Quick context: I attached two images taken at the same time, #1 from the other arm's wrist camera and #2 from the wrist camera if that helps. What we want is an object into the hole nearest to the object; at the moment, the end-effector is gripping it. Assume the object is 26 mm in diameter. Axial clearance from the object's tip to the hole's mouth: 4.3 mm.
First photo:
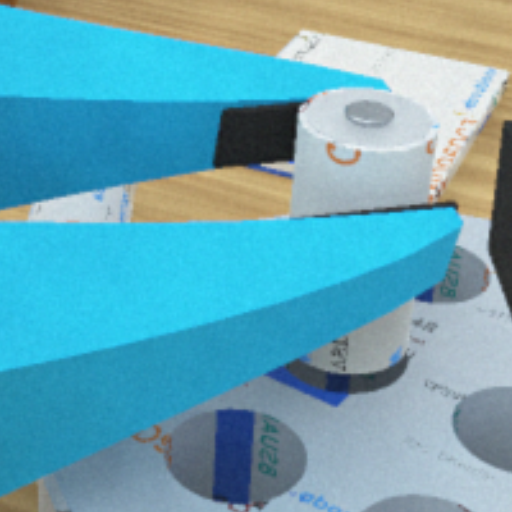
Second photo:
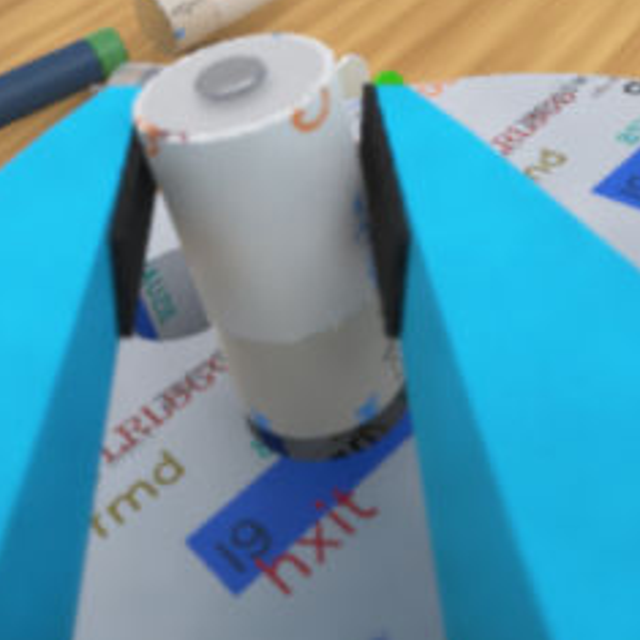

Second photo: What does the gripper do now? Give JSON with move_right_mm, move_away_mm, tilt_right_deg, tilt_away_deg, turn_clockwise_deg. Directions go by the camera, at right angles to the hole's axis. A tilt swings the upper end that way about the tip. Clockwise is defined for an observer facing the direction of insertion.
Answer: {"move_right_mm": 0.0, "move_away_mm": 0.2, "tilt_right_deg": 0, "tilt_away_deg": -1, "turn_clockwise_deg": 0}
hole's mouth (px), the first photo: (343, 353)
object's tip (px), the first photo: (343, 336)
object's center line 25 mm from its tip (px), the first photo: (355, 231)
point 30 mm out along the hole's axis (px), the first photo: (355, 228)
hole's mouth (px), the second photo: (327, 389)
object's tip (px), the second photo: (321, 370)
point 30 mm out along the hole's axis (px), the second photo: (279, 235)
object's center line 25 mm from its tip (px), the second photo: (280, 239)
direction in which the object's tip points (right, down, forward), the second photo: [0.25, 0.84, 0.48]
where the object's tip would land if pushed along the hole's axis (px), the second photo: (327, 390)
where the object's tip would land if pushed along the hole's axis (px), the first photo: (342, 353)
